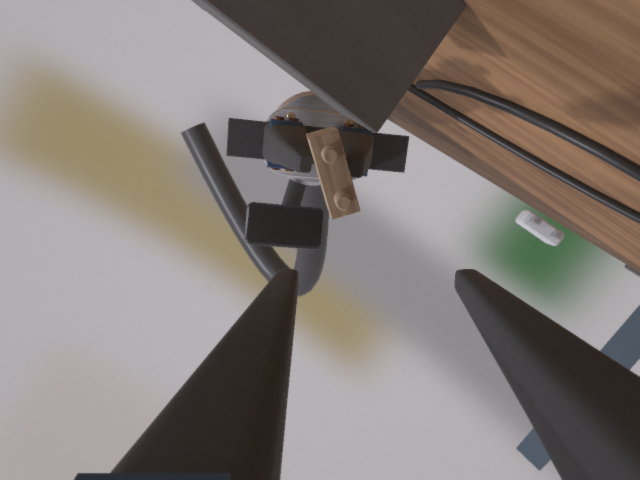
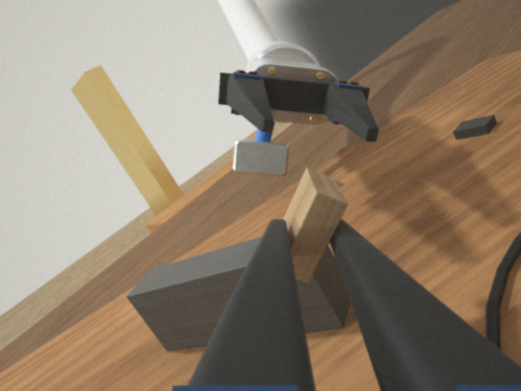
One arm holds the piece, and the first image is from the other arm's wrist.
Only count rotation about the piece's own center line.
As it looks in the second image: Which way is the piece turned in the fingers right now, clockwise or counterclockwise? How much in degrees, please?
clockwise, 21.7 deg

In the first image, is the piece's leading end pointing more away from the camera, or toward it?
toward

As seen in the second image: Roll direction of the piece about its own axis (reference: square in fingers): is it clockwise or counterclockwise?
clockwise

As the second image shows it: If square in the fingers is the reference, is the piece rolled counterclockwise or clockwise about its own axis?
clockwise

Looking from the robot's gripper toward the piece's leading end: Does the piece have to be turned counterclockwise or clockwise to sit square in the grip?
counterclockwise
